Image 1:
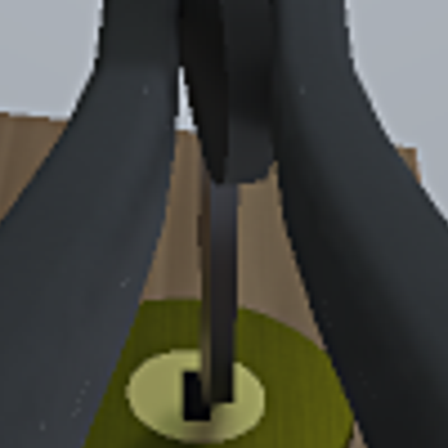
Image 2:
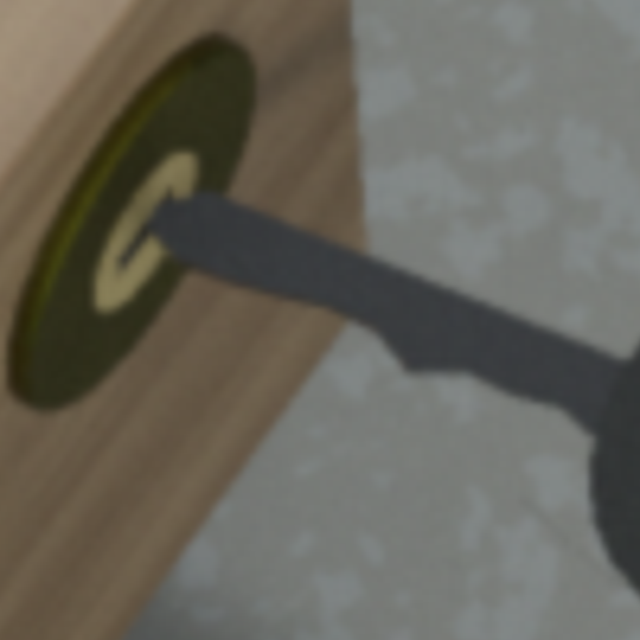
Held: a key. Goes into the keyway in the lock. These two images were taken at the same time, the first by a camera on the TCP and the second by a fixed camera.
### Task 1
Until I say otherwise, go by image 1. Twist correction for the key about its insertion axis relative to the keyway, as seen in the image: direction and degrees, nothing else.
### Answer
clockwise 11.7°
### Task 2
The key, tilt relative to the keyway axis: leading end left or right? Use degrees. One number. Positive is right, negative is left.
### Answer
4.5
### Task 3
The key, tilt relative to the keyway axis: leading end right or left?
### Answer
right
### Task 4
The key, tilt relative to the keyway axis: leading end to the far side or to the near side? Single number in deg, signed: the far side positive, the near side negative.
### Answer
10.4
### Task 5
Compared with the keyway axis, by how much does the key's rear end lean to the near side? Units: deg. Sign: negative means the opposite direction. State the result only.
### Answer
10.4
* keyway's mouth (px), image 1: [196, 395]
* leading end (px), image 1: [215, 396]
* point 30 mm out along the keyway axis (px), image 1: [231, 125]
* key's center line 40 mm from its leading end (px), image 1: [217, 69]
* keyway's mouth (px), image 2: [144, 231]
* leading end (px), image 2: [151, 219]
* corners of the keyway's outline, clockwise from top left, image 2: [171, 184], [173, 202], [118, 278], [115, 260]
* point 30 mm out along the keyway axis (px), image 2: [517, 441]
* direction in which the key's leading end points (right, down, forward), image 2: [-0.93, -0.38, 0.02]
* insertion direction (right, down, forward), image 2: [-0.86, -0.48, 0.17]
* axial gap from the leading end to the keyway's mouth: 0.4 mm
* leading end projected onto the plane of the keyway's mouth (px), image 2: [146, 216]
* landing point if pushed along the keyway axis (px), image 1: [214, 399]
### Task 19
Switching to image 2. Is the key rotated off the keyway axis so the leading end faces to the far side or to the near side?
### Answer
near side
